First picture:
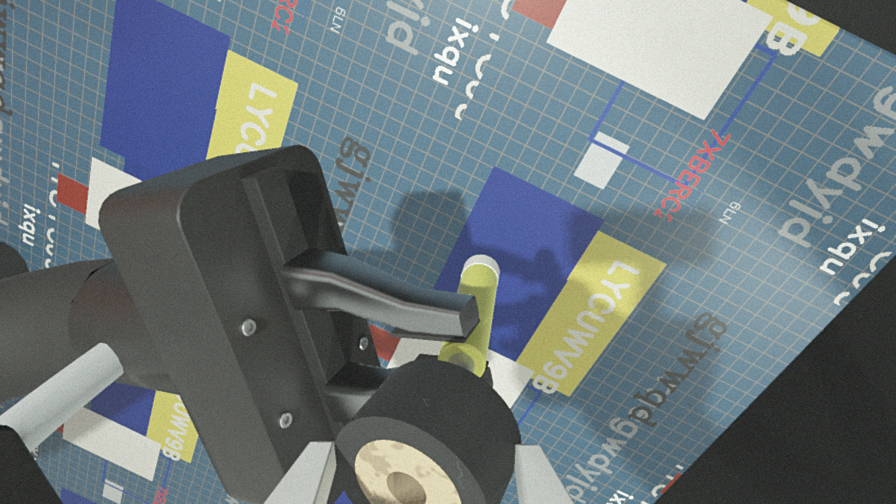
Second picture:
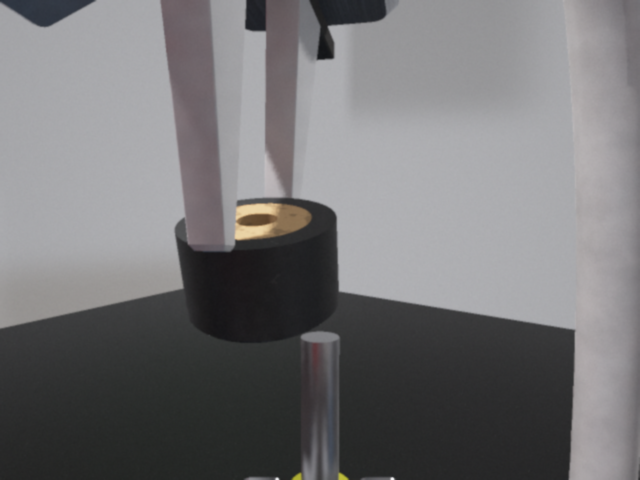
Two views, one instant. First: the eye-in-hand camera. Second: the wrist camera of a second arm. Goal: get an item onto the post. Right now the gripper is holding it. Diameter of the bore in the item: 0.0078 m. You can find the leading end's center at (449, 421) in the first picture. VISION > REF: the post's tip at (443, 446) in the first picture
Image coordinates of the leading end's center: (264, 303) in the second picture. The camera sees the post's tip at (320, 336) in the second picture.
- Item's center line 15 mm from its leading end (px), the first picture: (414, 476)
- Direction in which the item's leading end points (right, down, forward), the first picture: [0.42, -0.38, 0.83]
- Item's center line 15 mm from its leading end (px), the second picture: (258, 234)
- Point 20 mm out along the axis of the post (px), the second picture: (320, 234)
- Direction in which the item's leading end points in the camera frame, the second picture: [0.04, 0.93, 0.36]
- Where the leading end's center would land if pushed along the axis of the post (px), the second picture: (264, 330)
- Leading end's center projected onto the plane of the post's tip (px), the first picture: (453, 403)
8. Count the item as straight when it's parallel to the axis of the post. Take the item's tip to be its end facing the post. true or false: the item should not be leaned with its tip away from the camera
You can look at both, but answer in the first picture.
false
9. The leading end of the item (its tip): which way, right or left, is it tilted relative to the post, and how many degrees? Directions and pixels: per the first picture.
Right, 16°
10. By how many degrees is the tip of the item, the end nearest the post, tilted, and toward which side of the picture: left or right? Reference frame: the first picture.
16° to the right
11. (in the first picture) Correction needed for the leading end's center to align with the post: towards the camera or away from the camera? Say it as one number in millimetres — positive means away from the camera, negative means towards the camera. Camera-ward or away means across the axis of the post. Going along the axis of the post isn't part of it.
+12.1
